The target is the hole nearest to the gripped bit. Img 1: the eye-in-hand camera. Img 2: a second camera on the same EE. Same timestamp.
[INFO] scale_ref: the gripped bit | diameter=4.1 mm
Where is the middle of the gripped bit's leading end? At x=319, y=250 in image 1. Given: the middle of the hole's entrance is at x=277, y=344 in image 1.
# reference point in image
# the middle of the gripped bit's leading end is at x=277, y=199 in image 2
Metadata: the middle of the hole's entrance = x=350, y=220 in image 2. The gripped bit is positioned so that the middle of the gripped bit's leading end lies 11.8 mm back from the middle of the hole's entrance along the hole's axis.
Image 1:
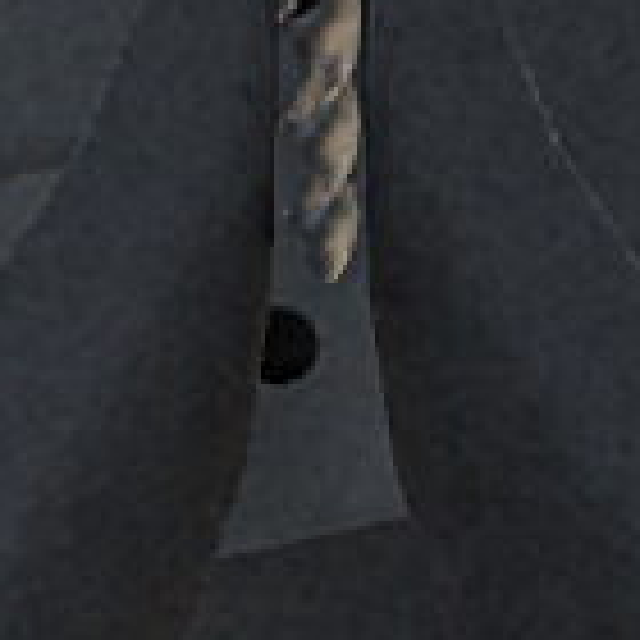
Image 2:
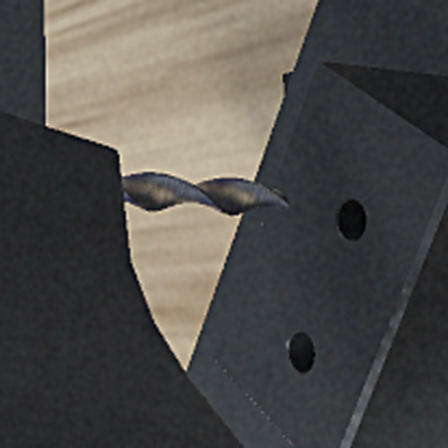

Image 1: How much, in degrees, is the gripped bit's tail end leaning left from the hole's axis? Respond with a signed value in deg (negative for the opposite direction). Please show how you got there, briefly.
Leading end at x=319, y=250
20 mm back along its center line: x=319, y=66
If it were straight, that would be at x=319, y=66
The difference has a component of 0.8 px right
At about 20.3 px/mm, that's 0.8 / 20.3 = 0.0 mm
Its tail end leans asin(0.0 / 20) = 0° that way
So: 0
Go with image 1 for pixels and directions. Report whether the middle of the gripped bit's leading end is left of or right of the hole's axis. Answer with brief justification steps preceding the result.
Leading end at x=319, y=250, hole at x=277, y=344
Gap along the axis ≈ 11.8 mm
Pushed straight in, it lands at x=320, y=344
Its miss has a component of 42.4 px right
Scale that way ≈ 17.41 px/mm
Offset = 42.4 / 17.41 = 2.4 mm
So: right
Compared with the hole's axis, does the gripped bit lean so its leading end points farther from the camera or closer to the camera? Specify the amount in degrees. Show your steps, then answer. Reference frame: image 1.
Leading end at x=319, y=250
20 mm back along its center line: x=319, y=66
If it were straight, that would be at x=319, y=66
The difference has a component of 0.2 px closer to the camera
At about 18.0 px/mm, that's 0.2 / 18.0 = 0.0 mm
Its tail end leans asin(0.0 / 20) = 0° that way
So: 0°
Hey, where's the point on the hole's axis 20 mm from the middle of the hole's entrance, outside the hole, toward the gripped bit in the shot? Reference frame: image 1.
x=273, y=180
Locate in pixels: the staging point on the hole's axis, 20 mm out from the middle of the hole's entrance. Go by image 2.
x=207, y=213
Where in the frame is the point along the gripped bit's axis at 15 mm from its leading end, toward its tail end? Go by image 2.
x=164, y=192
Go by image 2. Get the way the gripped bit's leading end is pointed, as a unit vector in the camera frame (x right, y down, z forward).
[0.87, 0.12, 0.48]
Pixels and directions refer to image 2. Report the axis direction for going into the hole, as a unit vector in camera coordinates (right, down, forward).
[0.87, 0.12, 0.48]
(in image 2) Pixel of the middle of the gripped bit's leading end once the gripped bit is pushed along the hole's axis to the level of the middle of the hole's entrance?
x=360, y=203
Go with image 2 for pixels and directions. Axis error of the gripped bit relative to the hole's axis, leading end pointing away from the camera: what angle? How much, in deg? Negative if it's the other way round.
0
